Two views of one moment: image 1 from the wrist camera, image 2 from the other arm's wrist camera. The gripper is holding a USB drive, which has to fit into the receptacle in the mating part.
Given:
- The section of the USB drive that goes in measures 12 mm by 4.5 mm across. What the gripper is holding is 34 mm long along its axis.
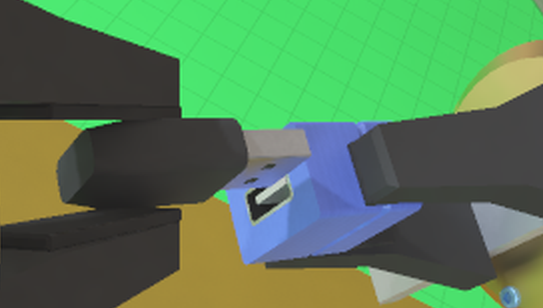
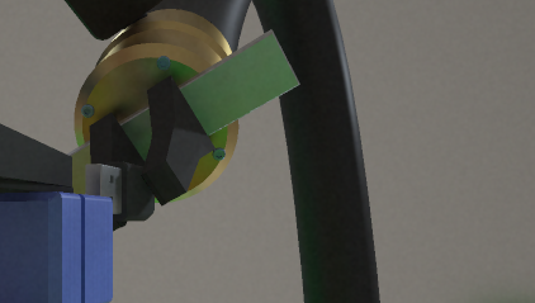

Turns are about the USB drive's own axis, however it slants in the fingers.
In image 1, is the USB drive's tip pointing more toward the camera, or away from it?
Away
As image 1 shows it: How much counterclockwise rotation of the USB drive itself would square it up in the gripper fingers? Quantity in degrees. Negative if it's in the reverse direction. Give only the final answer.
-26
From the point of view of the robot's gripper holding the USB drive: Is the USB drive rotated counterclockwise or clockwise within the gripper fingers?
Counterclockwise
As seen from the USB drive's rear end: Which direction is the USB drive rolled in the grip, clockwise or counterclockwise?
Counterclockwise
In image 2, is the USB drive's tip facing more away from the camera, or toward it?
Toward
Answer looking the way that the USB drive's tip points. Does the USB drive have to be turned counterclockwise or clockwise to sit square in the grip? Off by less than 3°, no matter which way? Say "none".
Clockwise
